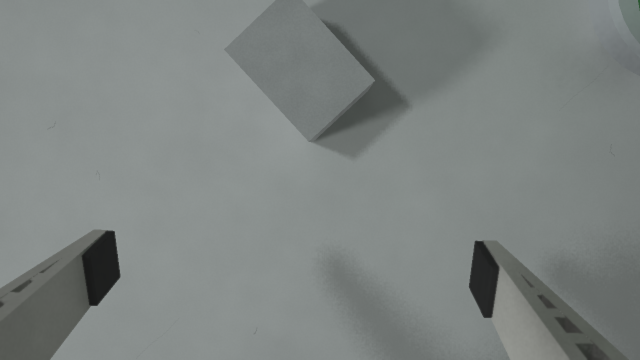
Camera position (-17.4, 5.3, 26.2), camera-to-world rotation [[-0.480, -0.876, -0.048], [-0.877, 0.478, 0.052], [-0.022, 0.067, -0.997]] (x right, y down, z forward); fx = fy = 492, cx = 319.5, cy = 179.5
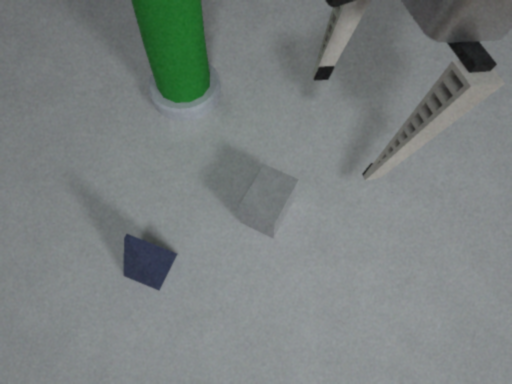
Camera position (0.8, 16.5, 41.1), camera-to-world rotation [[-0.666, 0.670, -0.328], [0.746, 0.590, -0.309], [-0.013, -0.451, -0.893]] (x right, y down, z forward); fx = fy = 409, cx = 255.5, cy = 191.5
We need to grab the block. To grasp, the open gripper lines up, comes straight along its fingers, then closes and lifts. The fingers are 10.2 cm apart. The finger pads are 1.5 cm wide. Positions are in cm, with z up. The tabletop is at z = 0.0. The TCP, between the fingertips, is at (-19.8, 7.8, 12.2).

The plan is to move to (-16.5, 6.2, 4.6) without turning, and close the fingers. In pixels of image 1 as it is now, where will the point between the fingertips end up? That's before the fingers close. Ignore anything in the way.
(303, 136)

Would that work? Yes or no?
No

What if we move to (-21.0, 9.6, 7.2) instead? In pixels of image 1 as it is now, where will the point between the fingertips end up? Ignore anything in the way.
(277, 279)
